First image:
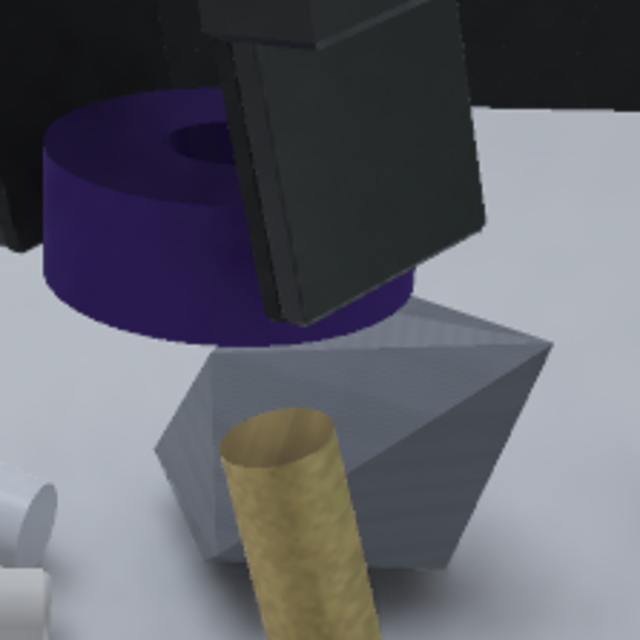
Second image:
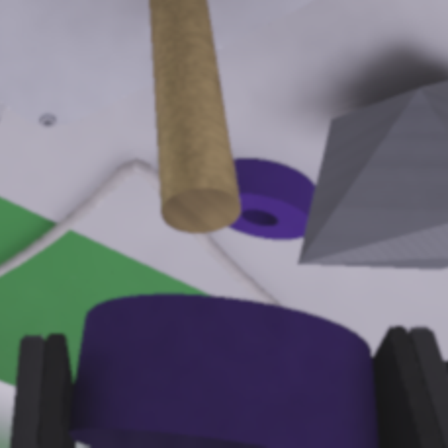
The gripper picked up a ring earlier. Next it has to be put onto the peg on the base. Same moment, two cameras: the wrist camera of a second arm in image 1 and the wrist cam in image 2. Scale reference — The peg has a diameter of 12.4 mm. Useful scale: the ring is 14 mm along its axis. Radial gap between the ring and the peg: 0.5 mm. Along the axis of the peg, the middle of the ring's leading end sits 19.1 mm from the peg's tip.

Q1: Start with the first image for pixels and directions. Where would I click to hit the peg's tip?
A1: (276, 437)

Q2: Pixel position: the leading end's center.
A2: (227, 273)

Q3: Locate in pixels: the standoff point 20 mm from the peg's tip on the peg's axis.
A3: (235, 266)

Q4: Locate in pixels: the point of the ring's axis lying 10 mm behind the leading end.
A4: (232, 179)

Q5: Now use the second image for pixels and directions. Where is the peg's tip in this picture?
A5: (200, 211)

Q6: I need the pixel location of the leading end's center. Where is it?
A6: (223, 336)

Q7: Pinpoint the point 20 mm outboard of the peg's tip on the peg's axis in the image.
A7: (215, 344)

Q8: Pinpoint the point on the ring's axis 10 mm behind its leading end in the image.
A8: (219, 423)

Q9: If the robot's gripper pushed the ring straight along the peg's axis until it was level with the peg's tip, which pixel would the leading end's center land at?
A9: (208, 210)

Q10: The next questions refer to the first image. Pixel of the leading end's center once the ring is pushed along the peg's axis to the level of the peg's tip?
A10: (266, 435)

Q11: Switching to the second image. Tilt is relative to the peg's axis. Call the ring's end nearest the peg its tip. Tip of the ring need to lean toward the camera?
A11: No

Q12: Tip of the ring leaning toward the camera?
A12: Yes

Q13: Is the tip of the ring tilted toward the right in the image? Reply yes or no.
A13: yes
